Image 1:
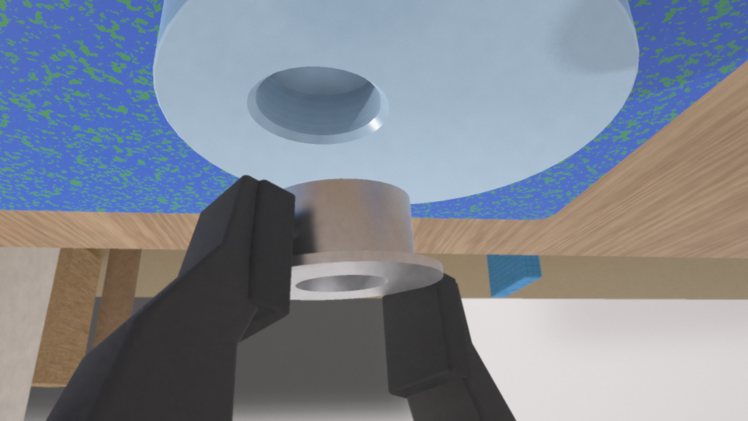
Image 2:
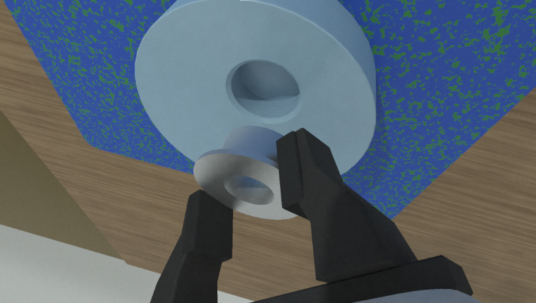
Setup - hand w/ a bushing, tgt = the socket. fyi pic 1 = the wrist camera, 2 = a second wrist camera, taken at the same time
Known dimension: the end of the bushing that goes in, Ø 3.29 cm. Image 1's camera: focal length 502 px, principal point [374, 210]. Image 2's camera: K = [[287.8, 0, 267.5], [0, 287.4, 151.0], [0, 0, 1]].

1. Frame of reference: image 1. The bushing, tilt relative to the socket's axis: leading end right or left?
left
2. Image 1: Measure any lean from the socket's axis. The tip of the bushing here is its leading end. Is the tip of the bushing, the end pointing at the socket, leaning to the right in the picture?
No
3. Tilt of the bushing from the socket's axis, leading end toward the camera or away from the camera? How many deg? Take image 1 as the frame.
3 degrees toward
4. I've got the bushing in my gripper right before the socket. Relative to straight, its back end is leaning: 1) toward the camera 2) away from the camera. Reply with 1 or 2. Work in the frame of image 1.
2
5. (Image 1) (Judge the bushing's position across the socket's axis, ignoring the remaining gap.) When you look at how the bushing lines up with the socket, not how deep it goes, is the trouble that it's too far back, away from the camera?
No
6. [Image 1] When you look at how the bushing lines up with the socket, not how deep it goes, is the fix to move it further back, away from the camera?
Yes
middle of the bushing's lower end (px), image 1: [338, 205]
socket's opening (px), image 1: [319, 110]
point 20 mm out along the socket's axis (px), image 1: [317, 179]
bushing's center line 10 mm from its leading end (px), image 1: [340, 247]
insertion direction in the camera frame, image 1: [-0.02, -0.93, 0.36]
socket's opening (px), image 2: [263, 94]
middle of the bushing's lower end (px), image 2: [262, 153]
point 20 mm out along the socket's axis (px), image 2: [252, 124]
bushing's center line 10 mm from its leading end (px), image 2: [255, 173]
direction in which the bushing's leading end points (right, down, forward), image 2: [0.28, -0.77, 0.58]
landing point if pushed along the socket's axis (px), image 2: [277, 106]
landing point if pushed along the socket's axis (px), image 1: [339, 95]
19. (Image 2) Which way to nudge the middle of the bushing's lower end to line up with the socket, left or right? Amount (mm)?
7.9 mm left
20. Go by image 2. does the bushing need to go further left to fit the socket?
yes
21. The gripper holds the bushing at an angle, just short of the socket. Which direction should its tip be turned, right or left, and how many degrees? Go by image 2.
Left, 2 degrees
